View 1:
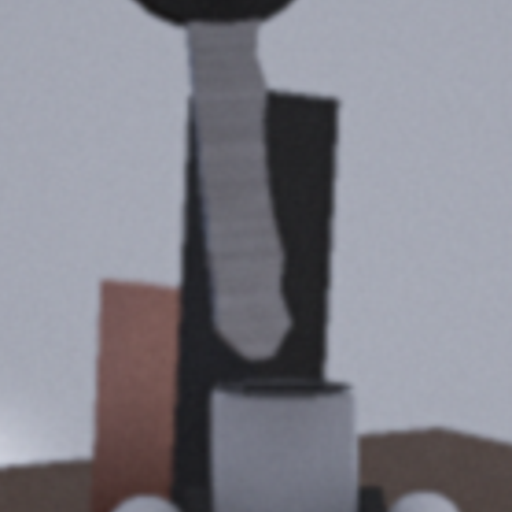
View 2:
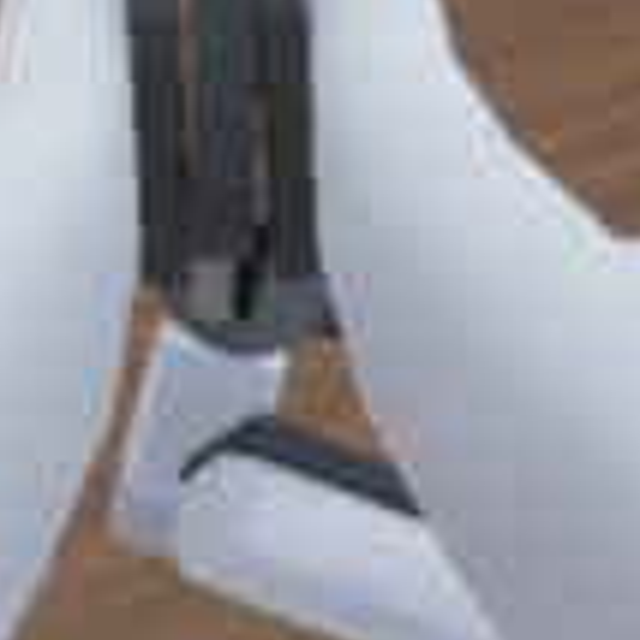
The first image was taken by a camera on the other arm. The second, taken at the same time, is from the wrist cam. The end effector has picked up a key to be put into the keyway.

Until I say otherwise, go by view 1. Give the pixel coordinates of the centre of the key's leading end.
[257, 357]
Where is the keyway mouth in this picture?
[283, 387]
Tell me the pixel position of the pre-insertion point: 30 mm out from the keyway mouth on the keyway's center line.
[280, 73]
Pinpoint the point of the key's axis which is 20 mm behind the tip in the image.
[237, 154]
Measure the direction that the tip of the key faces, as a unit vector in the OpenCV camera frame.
[0.10, 0.99, -0.01]
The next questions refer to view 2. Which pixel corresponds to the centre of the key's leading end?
[209, 278]
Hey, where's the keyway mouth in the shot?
[244, 268]
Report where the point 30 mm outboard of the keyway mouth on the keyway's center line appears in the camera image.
[291, 96]
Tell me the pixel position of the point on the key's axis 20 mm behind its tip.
[213, 189]
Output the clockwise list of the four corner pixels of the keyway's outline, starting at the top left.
[238, 215], [275, 225], [251, 323], [213, 312]
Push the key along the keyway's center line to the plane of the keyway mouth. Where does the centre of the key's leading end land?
[206, 291]
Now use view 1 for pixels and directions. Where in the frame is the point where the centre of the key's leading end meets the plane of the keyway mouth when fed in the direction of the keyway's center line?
[258, 385]
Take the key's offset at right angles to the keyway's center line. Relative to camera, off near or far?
Far
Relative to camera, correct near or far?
Near
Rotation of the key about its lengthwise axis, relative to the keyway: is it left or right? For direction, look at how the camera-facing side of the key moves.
Right
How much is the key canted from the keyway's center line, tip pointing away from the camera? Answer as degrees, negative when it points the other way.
-3
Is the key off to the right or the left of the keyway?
It's off to the left.
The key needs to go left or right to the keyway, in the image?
Right
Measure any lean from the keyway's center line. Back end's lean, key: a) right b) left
b
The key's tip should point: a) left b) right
a
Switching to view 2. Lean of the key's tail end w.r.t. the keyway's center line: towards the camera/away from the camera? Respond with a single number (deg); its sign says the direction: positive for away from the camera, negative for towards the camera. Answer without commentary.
-5
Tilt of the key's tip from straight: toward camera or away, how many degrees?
Away, 5°
